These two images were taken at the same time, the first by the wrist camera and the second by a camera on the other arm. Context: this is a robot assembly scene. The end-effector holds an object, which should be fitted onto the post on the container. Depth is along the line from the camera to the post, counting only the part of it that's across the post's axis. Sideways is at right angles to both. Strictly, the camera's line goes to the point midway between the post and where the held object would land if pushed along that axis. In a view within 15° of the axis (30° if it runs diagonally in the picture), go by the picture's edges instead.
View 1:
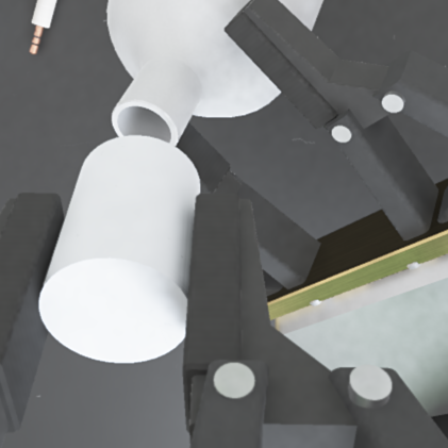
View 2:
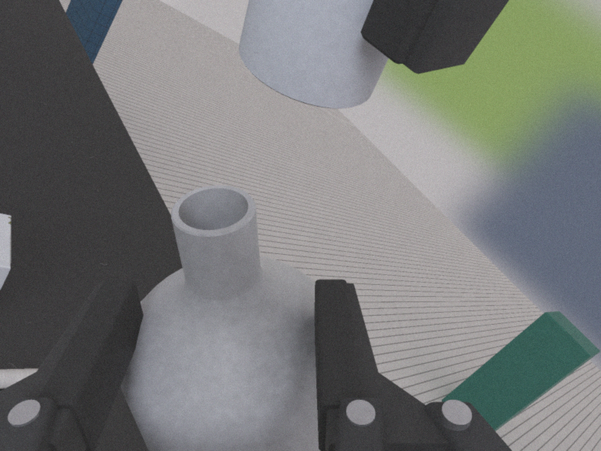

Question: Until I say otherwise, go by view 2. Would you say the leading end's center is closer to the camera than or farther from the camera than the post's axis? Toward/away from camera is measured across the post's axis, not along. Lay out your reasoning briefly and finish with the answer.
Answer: View 2: leading end at [307, 67], post at [213, 208]
View 1: leading end at [140, 184], post at [144, 129]
Let g be the gap along the axis, d the offset away from view 2's camera, and s the offset to the right in view 2
s ≈ 17.7 mm
In view 2 it looks 19.6 mm out along the axis: 0.8 g + 0.59 d - 0.07 s = 19.6
In view 1 it looks 4.6 mm across the axis (right is positive): -0.99 d + 0.12 s = 4.6
Solving: g = 27.9 mm, d = -2.5 mm
Answer: Closer
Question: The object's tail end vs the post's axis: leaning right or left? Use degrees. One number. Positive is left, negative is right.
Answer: -16
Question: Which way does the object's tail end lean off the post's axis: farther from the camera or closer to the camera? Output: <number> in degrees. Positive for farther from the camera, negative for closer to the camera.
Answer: -9
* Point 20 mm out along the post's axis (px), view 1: [107, 190]
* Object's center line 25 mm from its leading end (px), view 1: [120, 287]
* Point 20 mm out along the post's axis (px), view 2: [199, 112]
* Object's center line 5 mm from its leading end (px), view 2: [317, 37]
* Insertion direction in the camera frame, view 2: [0.00, 0.77, 0.63]
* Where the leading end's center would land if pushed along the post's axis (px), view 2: [305, 209]
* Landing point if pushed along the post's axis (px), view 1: [191, 93]
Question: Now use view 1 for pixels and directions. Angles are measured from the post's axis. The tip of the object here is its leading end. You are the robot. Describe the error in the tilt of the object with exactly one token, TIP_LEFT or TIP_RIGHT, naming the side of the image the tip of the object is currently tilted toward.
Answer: TIP_LEFT
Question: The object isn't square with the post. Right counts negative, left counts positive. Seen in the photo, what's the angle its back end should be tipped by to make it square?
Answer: 11°
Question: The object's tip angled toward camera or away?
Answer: away
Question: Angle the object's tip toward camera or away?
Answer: toward
